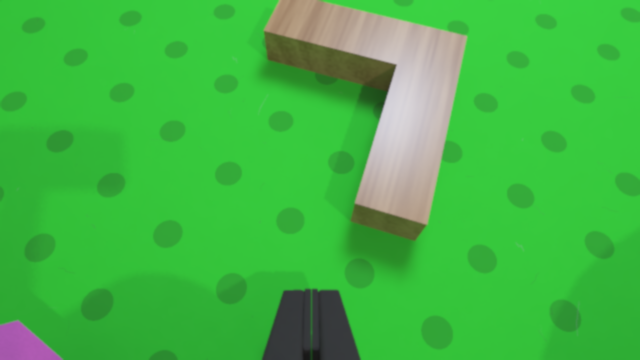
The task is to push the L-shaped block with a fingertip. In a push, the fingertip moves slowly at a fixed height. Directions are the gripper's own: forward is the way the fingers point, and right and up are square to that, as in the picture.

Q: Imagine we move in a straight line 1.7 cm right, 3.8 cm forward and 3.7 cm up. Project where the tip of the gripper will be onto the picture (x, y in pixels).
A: [355, 166]

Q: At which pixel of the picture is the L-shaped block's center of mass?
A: [380, 89]

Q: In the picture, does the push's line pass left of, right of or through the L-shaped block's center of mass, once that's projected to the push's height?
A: Through it

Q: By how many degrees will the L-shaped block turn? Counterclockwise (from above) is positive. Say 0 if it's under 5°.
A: 0
